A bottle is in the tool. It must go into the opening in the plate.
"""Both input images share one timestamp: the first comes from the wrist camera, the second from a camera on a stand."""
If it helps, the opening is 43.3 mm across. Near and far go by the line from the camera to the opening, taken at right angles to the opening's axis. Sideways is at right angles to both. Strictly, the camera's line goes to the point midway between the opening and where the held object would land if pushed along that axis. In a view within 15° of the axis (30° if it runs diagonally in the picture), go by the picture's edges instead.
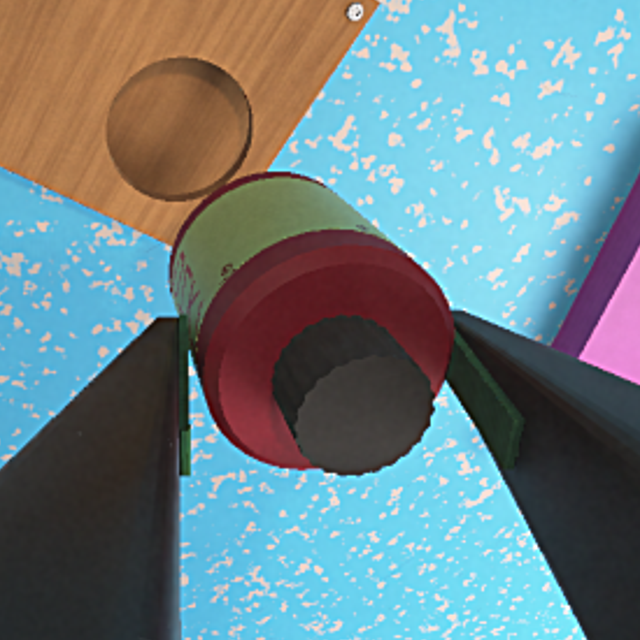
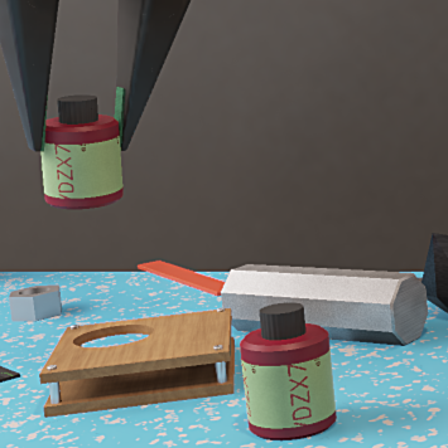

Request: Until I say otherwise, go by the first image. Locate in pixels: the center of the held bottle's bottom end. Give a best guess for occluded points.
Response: (263, 264)

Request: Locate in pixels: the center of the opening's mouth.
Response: (180, 133)

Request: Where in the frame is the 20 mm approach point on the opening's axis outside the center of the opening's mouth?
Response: (190, 159)

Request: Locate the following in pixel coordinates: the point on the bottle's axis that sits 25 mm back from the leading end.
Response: (299, 319)

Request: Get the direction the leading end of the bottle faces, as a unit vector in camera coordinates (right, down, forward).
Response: [-0.16, -0.45, 0.88]

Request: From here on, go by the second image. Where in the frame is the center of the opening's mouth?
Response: (113, 335)

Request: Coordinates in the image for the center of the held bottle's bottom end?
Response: (84, 200)

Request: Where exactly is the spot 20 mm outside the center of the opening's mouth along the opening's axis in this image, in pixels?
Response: (109, 299)

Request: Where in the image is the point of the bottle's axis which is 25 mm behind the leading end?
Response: (81, 154)

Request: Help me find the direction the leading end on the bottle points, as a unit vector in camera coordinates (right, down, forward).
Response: [0.01, 0.97, 0.22]

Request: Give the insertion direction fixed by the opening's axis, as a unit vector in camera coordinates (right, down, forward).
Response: [0.09, 0.99, 0.12]

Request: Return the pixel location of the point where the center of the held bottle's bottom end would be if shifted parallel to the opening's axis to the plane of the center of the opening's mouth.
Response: (101, 338)

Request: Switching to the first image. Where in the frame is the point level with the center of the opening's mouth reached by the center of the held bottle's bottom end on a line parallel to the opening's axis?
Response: (202, 136)

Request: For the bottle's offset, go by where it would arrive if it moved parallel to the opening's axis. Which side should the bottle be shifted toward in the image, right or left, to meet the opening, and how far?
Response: Left, 6 mm

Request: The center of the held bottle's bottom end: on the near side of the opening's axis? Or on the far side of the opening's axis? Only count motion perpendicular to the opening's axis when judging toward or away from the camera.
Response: far side

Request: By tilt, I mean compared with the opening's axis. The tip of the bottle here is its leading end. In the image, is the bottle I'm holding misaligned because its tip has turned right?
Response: No

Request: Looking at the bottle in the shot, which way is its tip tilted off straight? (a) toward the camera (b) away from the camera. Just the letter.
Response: b
